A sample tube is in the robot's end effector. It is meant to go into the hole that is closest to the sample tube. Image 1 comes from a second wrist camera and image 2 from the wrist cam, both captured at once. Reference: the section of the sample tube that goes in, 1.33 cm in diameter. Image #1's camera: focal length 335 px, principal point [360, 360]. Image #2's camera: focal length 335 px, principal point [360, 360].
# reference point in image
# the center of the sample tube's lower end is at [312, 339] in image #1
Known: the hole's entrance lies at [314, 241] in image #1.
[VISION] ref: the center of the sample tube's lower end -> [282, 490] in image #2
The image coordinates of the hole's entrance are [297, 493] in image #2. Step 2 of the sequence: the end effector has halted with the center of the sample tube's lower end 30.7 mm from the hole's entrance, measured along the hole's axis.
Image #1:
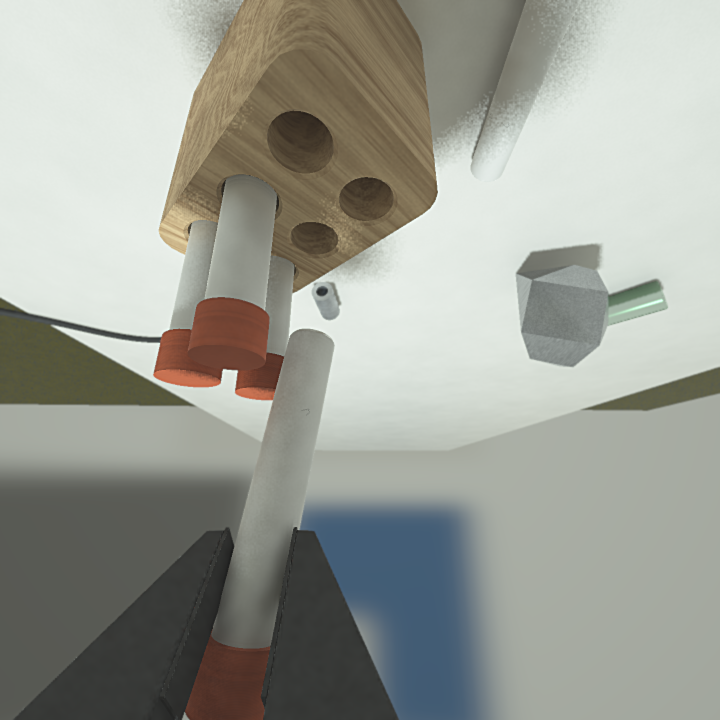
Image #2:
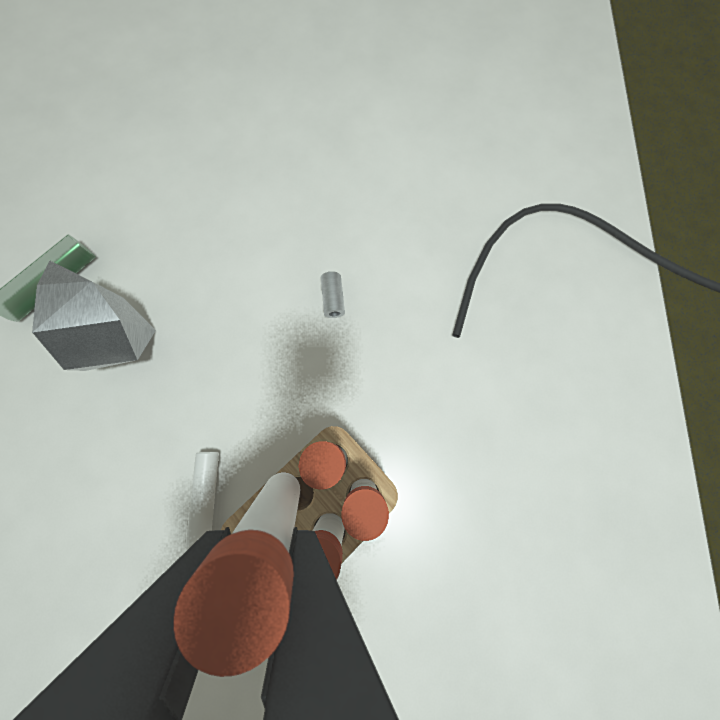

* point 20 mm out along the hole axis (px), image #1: [311, 298]
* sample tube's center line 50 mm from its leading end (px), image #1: [269, 529]
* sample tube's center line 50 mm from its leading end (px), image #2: [263, 537]
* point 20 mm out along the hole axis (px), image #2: [288, 500]
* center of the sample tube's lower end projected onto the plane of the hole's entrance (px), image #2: [297, 482]
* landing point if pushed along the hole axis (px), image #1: [317, 252]

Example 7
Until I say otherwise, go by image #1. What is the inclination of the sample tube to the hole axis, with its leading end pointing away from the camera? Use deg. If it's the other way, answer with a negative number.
4

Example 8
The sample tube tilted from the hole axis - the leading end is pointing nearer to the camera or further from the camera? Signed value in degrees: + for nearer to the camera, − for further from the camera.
-4

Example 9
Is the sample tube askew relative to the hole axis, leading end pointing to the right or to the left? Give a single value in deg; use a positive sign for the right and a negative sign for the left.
9

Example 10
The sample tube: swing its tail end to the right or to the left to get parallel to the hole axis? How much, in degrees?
right, 9°

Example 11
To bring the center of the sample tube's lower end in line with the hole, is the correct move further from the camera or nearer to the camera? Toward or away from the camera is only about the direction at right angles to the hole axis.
nearer

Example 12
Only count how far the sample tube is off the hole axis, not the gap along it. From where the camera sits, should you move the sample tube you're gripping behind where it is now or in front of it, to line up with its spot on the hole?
In front

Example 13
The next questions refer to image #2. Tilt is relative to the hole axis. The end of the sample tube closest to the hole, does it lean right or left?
It leans left.

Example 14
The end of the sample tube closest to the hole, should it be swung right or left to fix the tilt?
It should be swung right.
